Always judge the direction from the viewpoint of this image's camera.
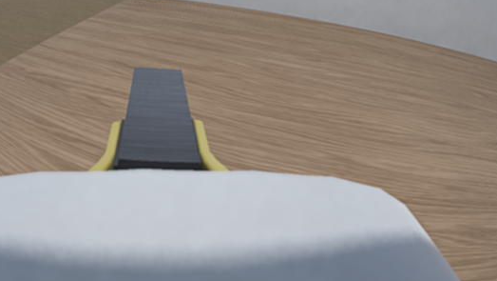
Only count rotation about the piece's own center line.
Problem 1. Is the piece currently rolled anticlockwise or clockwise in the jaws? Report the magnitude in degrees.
clockwise, 5°
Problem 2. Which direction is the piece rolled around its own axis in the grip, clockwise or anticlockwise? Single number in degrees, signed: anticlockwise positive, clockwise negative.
-5
